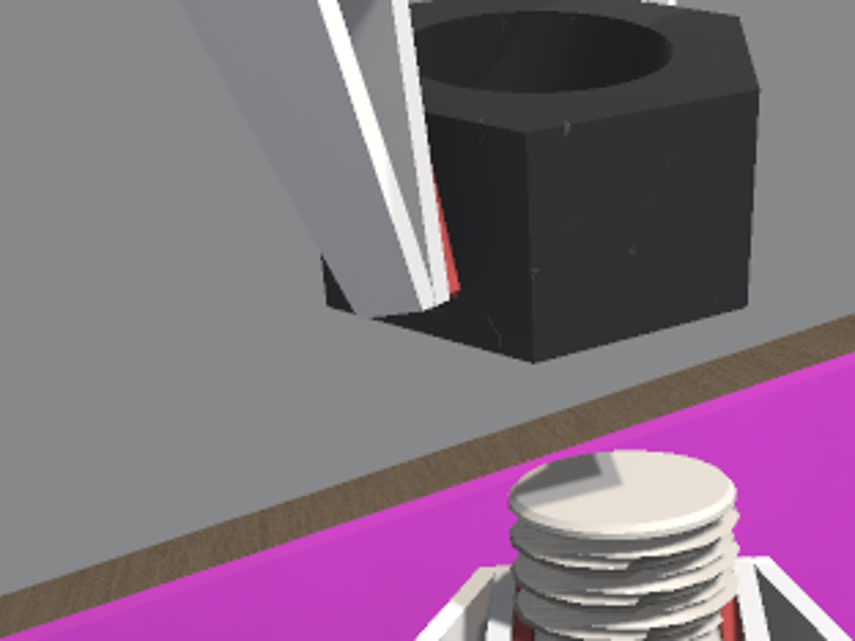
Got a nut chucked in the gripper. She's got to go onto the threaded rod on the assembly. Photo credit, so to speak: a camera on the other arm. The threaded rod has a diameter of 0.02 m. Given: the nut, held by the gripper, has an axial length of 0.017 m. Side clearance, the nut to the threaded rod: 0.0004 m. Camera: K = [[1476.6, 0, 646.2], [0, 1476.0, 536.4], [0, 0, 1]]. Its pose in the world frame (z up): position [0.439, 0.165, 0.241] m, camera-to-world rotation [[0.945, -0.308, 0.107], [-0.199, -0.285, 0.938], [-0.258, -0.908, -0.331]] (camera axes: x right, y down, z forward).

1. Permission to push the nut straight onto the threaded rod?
Not yet. Swing the nut's back end 12.5° away from the camera, pivoting on its leading end. Move the nut 6 mm right and 3 mm towards the camera. Then slide it straight on.

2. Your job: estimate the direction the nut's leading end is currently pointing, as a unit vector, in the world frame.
[-0.21, 0.30, -0.93]

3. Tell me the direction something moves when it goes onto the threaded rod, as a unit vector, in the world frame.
[-0.22, 0.08, -0.97]

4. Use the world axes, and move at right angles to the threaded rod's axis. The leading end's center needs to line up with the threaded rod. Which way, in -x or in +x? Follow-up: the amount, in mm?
5 mm +x

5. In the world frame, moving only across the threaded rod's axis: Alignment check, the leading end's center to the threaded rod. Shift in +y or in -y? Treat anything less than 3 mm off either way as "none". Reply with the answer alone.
-y

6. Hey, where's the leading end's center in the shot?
(541,259)

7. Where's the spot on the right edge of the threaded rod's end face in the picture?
(728,481)

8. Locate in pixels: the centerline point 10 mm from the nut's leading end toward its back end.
(538,139)

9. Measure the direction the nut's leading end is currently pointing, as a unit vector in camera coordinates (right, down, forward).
[-0.01, 0.82, 0.57]

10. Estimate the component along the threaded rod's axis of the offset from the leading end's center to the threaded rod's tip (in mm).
19

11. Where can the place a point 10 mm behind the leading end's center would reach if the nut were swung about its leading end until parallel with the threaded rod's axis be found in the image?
(535,133)

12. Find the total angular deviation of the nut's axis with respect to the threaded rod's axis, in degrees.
12.6
